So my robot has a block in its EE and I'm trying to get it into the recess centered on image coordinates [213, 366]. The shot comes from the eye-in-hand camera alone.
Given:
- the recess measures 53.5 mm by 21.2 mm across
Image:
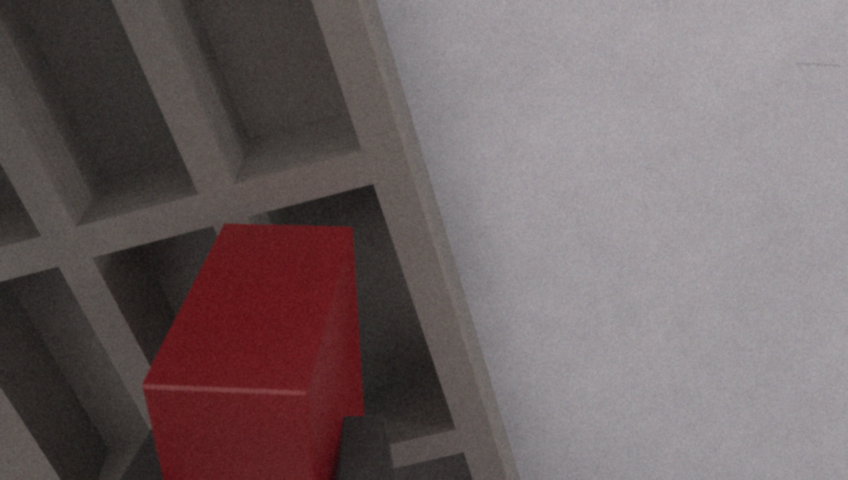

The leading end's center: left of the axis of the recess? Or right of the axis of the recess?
right

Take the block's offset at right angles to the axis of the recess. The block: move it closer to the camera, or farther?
Farther

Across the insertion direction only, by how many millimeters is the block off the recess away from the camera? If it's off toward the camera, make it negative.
-8.3 mm

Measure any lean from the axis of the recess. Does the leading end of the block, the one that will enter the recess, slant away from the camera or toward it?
toward

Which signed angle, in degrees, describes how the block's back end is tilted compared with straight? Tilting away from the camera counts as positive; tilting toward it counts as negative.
+3°

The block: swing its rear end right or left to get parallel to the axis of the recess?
right

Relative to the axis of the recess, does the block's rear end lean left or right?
left

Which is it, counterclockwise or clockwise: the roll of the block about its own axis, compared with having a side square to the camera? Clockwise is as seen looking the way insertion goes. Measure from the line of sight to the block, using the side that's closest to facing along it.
counterclockwise

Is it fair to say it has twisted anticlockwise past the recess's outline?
No

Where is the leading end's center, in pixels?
(302, 355)

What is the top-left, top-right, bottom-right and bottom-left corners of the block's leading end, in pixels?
(224, 222), (352, 225), (367, 467), (259, 462)

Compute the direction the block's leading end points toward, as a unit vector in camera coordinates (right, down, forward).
[0.07, -0.52, 0.85]

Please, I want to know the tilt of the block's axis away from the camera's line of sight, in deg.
41 degrees

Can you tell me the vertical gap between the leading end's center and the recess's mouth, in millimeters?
2.9 mm

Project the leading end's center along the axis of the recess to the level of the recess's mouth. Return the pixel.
(303, 345)

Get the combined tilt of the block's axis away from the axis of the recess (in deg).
6 degrees
